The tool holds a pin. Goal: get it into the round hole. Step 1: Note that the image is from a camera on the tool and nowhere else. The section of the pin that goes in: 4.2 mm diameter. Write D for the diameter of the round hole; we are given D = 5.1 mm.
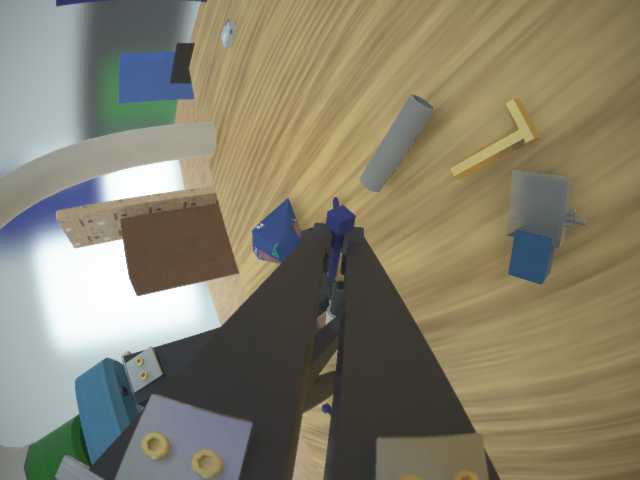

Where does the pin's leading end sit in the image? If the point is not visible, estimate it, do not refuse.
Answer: [331, 278]
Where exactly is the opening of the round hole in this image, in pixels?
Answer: [341, 285]
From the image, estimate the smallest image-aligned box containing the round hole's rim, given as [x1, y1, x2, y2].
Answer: [335, 281, 347, 289]
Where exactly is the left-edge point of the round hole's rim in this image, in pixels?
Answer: [335, 284]
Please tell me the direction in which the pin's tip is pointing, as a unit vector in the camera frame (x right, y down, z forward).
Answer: [-0.07, 0.70, 0.71]
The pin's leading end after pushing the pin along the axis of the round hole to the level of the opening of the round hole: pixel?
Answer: [330, 282]
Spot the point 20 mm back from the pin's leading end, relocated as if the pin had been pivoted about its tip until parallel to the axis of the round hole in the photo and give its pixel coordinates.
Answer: [334, 241]
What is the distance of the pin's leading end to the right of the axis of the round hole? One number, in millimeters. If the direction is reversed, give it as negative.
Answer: -5
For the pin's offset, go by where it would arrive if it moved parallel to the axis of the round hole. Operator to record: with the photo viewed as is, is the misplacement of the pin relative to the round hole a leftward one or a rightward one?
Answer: Leftward
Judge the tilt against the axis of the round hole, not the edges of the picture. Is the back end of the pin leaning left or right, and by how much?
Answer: Right, 2°
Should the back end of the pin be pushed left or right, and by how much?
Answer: Left, 2°
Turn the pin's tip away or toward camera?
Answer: toward
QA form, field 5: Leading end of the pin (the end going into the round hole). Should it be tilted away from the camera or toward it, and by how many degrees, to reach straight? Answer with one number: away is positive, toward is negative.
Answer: -11°
